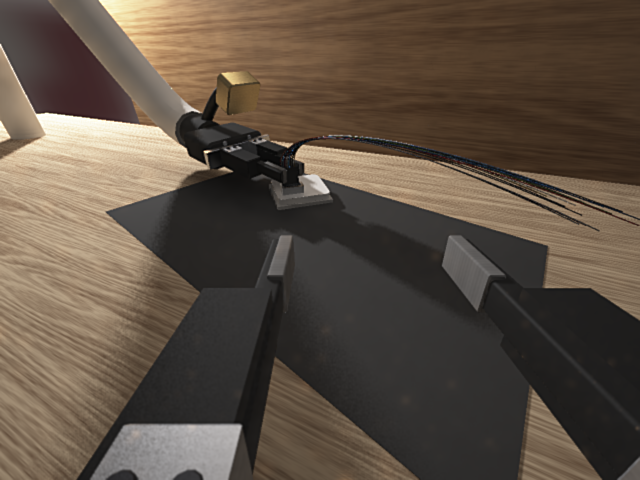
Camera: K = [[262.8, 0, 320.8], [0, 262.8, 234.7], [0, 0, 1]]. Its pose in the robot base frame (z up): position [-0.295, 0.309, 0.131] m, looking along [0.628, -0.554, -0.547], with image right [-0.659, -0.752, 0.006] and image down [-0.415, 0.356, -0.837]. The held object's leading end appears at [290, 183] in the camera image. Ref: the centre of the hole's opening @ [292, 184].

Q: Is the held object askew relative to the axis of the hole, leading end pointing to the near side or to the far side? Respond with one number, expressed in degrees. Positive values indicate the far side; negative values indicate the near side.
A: -3.5
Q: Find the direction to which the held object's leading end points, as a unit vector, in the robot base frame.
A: [-0.04, -0.09, -1.00]
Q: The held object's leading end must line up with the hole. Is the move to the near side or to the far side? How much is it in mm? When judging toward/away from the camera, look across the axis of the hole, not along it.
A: Hard to tell from this view: somewhere between 9.0 mm to the near side and 2.0 mm to the far side. A closer look or another angle would help.
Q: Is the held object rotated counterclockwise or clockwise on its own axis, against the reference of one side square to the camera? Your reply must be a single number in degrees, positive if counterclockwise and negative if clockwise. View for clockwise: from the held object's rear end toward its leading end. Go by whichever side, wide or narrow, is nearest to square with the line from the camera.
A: 8.4
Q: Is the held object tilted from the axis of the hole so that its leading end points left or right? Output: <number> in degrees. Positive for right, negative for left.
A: 6.4
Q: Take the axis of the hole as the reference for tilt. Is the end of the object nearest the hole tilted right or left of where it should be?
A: right
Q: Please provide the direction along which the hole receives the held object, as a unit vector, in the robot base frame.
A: [0.08, -0.03, -1.00]
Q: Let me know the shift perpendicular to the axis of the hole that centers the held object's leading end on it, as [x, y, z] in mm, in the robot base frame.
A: [-2.4, -0.6, -0.2]
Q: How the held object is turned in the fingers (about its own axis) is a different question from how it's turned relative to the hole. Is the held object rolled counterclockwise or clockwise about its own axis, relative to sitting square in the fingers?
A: clockwise
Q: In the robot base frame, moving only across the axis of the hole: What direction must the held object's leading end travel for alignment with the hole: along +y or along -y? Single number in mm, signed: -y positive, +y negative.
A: 0.6
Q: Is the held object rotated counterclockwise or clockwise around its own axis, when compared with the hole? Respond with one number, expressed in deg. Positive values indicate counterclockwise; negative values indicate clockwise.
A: -0.8
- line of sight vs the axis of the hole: 63.1°
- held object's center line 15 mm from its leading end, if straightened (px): [289, 170]
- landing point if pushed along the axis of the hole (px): [290, 184]
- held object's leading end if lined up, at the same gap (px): [292, 183]
